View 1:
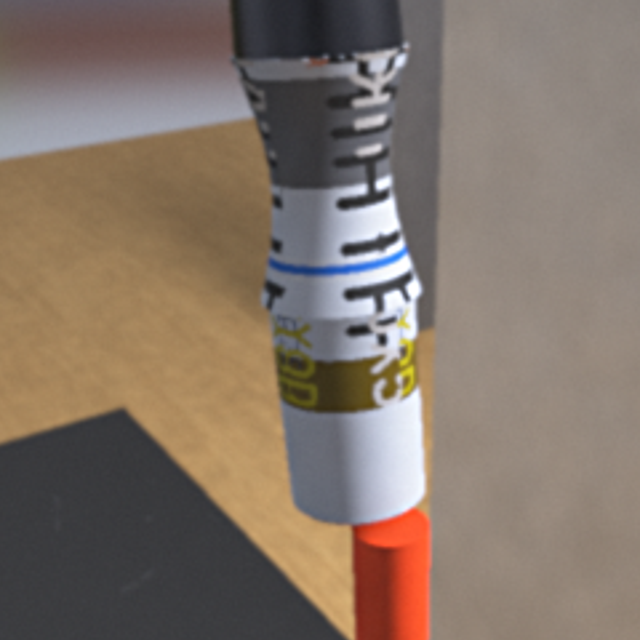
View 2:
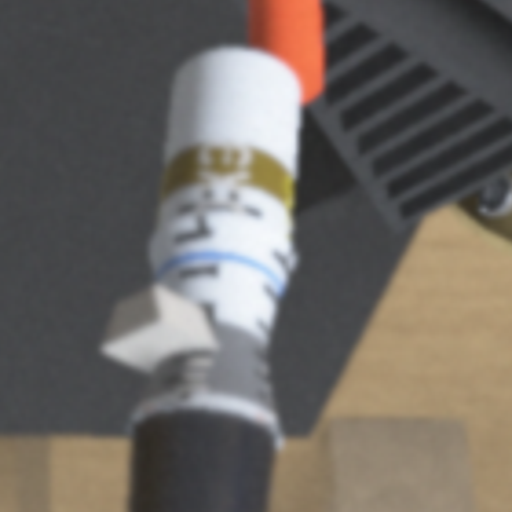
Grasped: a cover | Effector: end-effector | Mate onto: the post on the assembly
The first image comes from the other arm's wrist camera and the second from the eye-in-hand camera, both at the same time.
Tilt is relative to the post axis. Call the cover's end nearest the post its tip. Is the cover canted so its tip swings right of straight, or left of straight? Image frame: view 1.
Right
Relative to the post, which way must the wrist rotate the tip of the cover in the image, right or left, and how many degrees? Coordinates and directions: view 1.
Left, 3 degrees
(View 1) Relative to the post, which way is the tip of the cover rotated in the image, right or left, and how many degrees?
Right, 3 degrees
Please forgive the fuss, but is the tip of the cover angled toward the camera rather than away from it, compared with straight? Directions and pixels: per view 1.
Yes
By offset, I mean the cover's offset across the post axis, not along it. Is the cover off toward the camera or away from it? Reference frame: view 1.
away
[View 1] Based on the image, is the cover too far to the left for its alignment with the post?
Yes
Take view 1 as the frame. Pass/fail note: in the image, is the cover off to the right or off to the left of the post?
Off to the left
